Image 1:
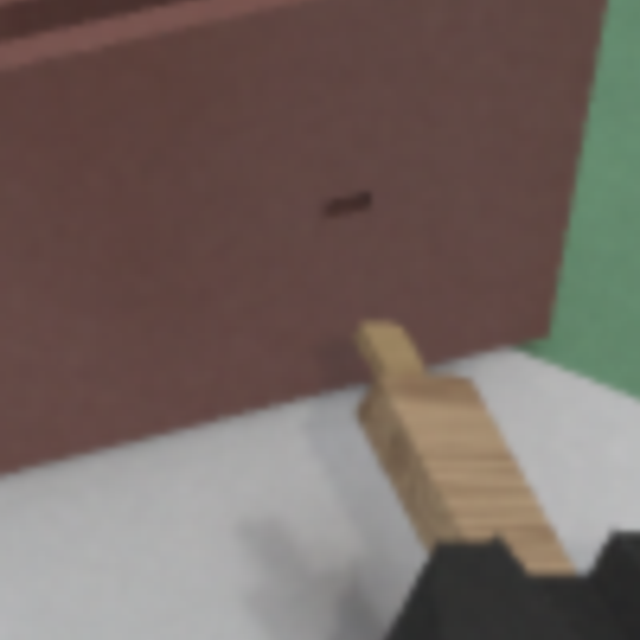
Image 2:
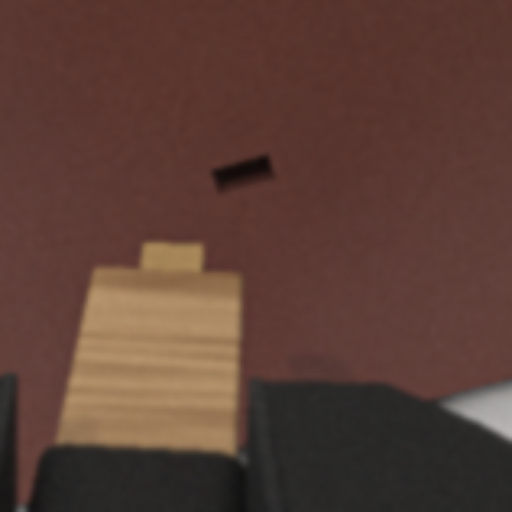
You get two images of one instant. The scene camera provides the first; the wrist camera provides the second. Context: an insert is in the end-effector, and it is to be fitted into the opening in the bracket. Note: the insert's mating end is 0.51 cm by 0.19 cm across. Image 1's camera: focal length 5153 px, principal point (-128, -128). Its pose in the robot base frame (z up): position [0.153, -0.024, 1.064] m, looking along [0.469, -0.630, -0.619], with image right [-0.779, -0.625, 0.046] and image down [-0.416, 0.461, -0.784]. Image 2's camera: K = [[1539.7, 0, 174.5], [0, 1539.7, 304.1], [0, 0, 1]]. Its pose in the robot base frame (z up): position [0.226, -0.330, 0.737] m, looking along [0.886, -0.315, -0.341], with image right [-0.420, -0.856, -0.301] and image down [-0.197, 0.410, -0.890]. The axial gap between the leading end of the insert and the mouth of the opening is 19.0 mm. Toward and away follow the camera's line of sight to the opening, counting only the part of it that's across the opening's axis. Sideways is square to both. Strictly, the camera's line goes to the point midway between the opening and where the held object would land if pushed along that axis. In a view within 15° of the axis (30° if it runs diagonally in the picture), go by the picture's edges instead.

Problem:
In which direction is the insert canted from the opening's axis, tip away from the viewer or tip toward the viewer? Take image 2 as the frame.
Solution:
Toward

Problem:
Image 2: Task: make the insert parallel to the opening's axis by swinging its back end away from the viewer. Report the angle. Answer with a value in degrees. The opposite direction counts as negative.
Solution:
-7

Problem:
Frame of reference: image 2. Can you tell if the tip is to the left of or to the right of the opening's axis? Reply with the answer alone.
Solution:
Left

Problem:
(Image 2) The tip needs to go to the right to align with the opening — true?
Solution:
Yes

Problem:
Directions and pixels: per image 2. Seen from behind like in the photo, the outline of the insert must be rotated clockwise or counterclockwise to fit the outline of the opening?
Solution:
counterclockwise

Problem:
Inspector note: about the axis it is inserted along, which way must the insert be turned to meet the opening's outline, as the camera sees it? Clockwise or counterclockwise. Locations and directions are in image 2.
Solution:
counterclockwise

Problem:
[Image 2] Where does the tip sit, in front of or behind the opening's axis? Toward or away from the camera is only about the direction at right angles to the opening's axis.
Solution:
Behind

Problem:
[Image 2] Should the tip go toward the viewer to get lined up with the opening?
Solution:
Yes

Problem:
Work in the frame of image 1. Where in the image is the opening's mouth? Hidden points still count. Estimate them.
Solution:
(347, 205)

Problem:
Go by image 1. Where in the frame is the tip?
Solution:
(377, 330)

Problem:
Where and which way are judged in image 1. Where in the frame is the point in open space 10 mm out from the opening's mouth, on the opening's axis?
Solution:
(388, 265)

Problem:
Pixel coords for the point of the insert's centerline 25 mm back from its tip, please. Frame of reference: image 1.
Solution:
(474, 512)

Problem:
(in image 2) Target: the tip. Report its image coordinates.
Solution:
(173, 253)

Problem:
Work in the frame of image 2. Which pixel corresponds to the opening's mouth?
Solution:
(243, 174)

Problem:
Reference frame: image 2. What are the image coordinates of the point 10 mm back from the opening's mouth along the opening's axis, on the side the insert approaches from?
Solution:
(241, 207)

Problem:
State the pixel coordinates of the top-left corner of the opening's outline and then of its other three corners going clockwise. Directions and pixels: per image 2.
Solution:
(210, 170), (268, 153), (275, 178), (218, 194)

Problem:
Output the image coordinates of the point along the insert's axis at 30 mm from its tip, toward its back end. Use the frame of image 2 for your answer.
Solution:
(149, 449)

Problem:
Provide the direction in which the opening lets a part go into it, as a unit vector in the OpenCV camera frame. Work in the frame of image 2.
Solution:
[0.06, -0.37, 0.93]

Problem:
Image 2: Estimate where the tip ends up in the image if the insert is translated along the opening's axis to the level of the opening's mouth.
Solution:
(184, 186)

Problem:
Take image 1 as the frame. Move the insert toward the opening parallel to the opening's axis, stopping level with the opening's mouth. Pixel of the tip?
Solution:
(298, 214)
